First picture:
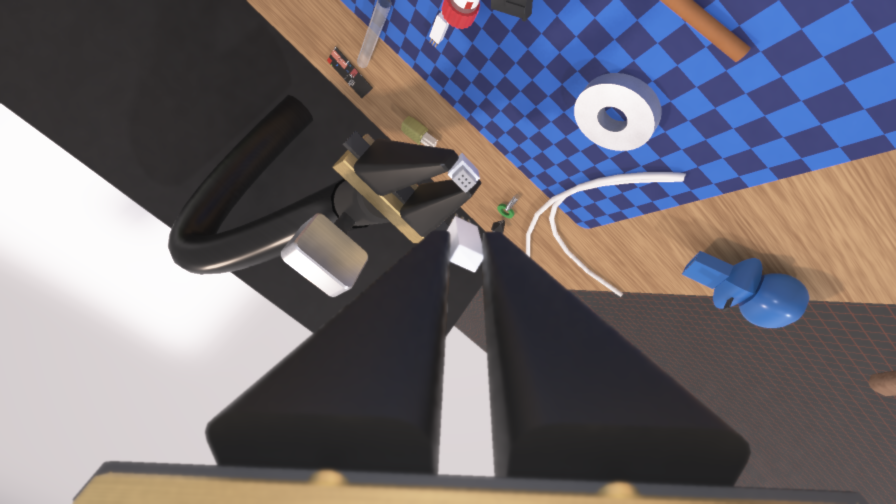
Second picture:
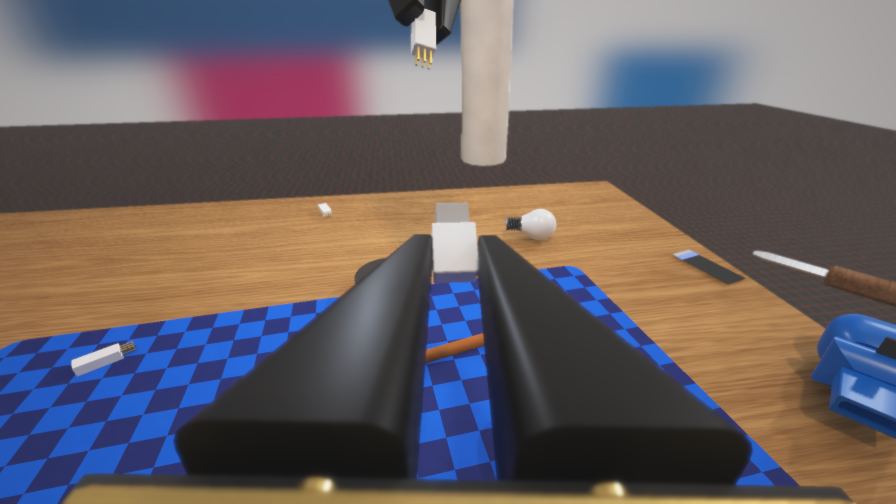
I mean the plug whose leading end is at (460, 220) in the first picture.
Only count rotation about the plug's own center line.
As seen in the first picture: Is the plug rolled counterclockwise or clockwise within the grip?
Clockwise

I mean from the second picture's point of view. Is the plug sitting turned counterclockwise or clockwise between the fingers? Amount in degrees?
Counterclockwise, 27°

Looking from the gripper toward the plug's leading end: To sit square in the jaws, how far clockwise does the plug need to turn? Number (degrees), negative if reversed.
-27

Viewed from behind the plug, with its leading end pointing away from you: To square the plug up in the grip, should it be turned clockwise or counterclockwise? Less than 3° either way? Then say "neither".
Counterclockwise

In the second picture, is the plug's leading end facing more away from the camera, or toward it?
Toward
